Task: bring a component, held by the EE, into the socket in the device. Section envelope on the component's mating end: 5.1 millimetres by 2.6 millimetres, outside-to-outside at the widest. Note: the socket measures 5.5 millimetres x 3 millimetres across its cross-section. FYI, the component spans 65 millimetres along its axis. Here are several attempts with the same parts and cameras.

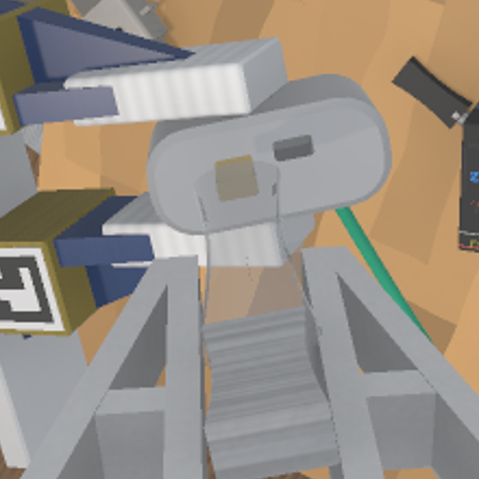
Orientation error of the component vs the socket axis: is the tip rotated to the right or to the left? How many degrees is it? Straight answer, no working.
0°
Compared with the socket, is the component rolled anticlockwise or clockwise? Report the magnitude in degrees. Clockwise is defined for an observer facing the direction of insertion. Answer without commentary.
0°
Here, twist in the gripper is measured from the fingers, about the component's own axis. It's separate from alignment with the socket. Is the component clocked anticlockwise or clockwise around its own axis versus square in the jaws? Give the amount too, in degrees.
8° anticlockwise
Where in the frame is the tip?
[234, 166]
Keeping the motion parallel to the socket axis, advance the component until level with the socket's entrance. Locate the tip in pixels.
[233, 155]

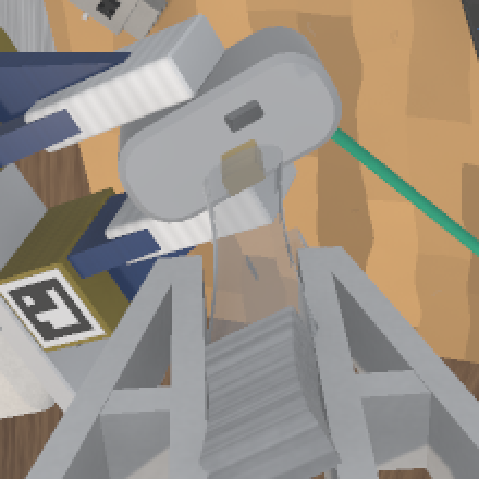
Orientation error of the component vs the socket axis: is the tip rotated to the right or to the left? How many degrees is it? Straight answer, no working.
3° right
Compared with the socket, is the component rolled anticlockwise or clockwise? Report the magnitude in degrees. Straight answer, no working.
1° clockwise
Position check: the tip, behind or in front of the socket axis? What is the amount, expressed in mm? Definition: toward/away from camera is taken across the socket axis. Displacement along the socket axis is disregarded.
0.5 mm behind
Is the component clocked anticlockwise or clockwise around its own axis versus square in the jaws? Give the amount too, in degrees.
25° anticlockwise
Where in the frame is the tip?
[241, 154]
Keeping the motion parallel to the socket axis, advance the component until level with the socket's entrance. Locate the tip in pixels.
[233, 122]

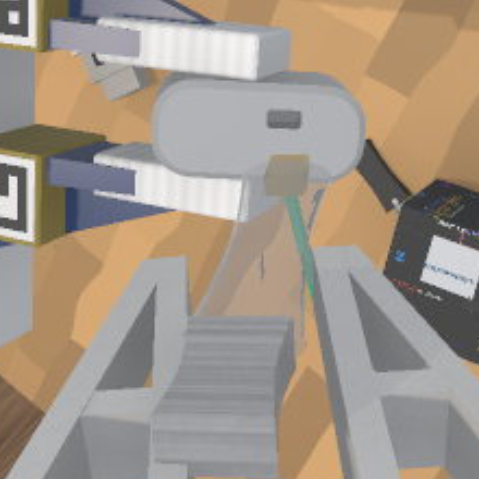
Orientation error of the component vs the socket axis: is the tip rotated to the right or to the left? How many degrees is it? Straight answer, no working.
10° right
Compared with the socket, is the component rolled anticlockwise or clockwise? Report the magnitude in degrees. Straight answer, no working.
7° anticlockwise
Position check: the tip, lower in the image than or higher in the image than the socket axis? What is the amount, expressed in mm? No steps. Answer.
0.6 mm lower
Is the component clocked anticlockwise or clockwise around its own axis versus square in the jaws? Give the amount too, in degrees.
0°
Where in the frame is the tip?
[290, 163]
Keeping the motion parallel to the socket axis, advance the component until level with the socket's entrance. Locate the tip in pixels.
[275, 123]

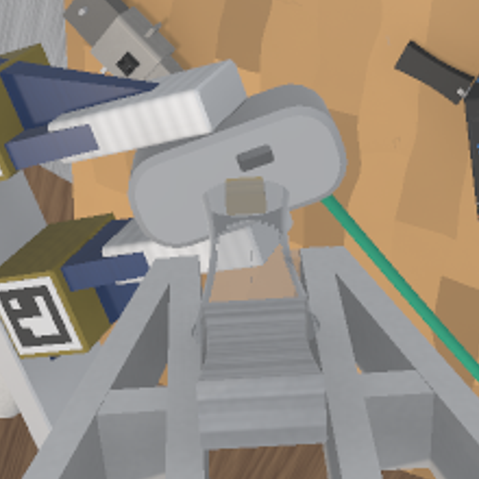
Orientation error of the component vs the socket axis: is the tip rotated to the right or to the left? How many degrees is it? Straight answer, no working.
1° right
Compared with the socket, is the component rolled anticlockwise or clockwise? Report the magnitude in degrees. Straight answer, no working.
16° clockwise
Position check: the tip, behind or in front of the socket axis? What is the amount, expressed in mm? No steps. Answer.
2.3 mm in front
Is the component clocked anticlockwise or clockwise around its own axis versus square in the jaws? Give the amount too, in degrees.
0°
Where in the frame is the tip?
[244, 186]
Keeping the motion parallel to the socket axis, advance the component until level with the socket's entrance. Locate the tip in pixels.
[239, 146]

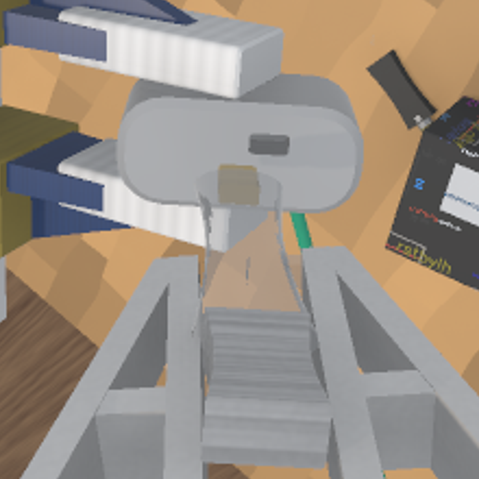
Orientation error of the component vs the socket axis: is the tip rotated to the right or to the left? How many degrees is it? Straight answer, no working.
2° left
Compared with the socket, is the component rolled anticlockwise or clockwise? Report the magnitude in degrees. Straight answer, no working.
1° clockwise
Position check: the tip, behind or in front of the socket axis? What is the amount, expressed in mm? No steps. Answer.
2.0 mm behind
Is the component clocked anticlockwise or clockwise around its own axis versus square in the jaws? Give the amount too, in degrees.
8° clockwise
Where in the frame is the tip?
[236, 173]
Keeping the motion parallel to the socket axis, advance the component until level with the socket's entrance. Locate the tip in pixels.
[236, 159]

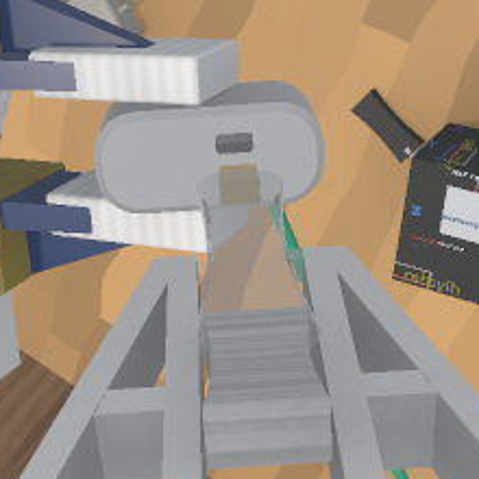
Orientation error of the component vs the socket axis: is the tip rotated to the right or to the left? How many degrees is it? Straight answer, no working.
0°
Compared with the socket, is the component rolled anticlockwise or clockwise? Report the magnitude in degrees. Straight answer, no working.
0°
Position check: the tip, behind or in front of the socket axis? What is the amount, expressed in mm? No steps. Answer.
0.0 mm
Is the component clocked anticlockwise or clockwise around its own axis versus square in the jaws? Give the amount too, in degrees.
0°
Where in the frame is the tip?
[237, 173]
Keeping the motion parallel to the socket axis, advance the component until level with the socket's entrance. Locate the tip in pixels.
[234, 143]

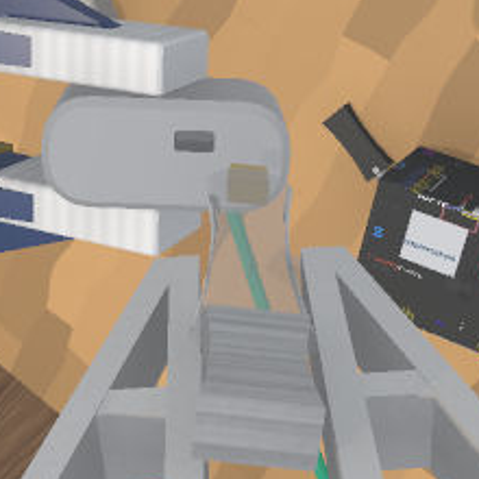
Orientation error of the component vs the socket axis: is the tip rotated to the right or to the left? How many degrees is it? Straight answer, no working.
2° right
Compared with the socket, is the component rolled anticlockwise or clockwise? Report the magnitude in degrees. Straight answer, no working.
4° clockwise
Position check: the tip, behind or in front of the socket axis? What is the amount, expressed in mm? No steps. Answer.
3.8 mm behind
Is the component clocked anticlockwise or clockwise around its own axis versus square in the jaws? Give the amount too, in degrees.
10° clockwise
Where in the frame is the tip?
[247, 173]
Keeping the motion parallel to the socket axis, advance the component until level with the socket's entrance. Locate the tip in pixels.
[246, 164]

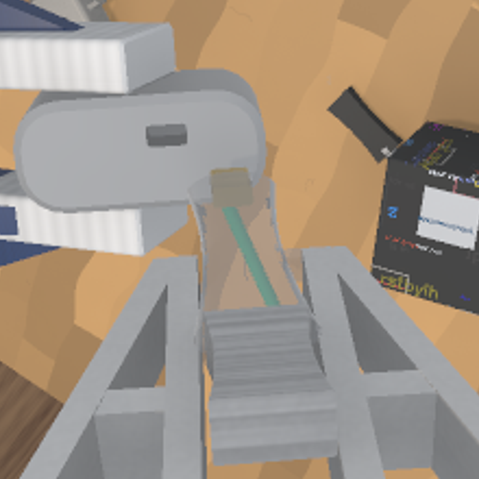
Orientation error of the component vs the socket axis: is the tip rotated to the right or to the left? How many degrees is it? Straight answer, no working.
1° left
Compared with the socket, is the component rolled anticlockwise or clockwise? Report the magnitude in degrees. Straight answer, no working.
0°
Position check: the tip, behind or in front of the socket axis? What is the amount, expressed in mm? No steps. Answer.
5.2 mm behind
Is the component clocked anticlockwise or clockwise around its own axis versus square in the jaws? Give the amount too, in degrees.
0°
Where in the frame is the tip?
[229, 177]
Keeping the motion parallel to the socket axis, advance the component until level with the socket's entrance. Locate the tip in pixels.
[228, 171]
